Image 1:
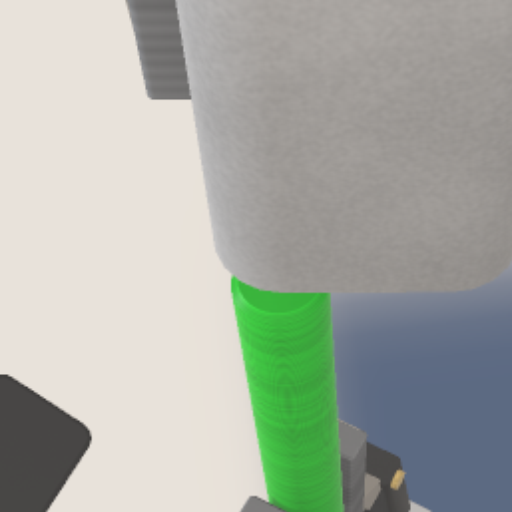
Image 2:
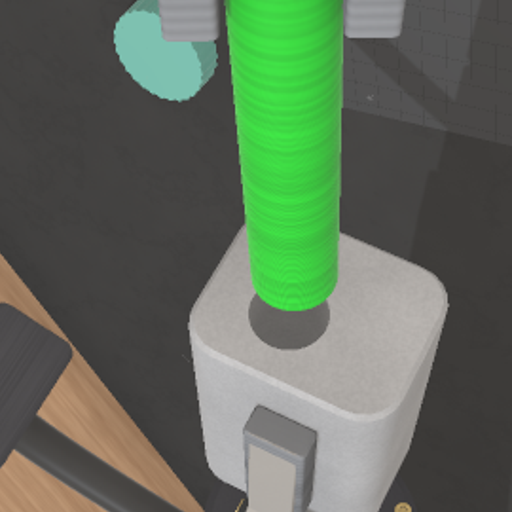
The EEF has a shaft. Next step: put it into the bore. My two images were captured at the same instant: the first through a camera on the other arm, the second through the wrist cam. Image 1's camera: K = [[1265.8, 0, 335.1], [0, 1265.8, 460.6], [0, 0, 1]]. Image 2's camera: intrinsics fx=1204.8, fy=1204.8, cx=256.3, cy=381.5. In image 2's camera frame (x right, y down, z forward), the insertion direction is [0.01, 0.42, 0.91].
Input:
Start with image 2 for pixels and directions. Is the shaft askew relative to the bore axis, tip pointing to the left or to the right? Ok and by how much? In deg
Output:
right, 2.2°

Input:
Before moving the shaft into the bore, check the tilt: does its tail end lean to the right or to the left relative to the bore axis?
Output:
left

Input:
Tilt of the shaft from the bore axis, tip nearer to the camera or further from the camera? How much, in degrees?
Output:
nearer, 2.8°

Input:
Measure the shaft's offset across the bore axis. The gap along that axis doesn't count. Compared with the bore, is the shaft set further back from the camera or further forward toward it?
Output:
Further forward
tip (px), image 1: [279, 278]
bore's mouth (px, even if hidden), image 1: [335, 173]
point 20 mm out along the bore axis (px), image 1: [336, 265]
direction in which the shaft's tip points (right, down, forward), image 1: [-0.03, -0.47, -0.88]
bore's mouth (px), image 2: [289, 313]
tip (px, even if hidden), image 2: [294, 277]
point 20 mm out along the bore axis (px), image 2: [290, 260]
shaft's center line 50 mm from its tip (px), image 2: [287, 67]
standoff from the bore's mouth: 30.3 mm
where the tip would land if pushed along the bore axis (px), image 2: [292, 358]
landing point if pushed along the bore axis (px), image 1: [268, 142]

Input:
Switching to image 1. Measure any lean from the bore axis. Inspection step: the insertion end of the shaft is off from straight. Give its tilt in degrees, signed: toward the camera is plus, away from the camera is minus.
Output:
-3.2°
